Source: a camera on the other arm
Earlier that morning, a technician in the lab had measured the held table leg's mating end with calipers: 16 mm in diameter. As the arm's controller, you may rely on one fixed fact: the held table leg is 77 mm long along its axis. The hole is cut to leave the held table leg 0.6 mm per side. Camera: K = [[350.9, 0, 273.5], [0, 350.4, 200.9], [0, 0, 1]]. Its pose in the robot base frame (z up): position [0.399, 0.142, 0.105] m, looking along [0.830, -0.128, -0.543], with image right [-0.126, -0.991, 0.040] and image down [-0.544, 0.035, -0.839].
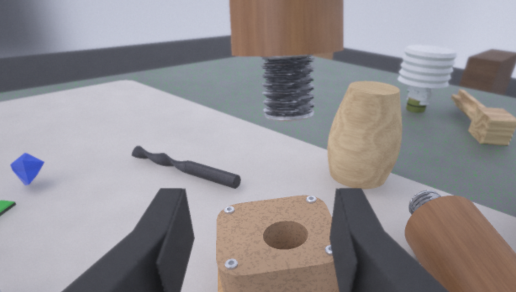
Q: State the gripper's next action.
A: Swing the held table leg's rear end 7° closer to the camera, pivoting on its tip. Shift the held table leg 0.36 cm left and 0.15 cm closer to the camera. Then push it straight in.
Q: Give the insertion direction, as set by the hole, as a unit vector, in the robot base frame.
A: [0.00, -0.11, -0.99]
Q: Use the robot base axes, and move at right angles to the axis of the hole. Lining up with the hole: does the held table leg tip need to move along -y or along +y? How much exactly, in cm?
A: +y, 0.37 cm
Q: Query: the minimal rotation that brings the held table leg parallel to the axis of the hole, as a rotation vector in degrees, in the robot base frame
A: [-2, -7, 1]
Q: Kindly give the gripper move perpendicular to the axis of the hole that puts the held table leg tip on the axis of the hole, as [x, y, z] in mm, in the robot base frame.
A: [-1.1, 3.7, -0.4]
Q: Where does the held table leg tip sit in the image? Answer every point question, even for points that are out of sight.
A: [289, 115]
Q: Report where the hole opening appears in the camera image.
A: [285, 234]
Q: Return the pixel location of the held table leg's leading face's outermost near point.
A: [289, 121]
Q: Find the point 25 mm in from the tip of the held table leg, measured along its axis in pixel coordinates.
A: [286, 25]
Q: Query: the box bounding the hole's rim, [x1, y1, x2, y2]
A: [262, 220, 308, 249]
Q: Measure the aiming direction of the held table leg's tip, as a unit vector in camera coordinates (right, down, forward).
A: [0.05, 0.90, 0.44]
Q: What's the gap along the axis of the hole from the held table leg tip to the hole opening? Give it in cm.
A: 4.59 cm
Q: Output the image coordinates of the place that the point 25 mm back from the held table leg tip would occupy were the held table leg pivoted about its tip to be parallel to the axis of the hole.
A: [284, 26]
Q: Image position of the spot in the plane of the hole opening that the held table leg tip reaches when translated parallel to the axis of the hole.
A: [294, 231]
